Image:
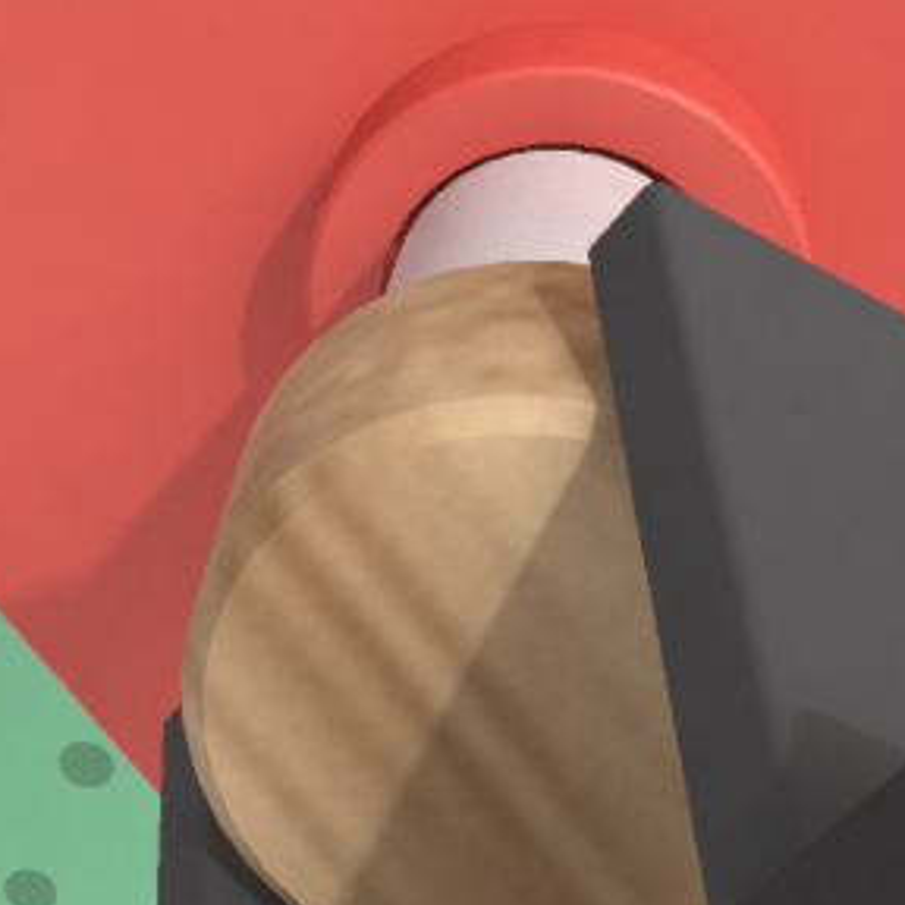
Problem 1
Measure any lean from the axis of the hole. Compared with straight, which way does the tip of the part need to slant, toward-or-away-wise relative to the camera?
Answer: Toward the camera

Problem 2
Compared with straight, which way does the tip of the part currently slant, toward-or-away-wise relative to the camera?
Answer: Away from the camera

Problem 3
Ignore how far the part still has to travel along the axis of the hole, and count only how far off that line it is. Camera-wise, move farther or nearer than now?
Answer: Farther

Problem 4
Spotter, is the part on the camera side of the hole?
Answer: Yes
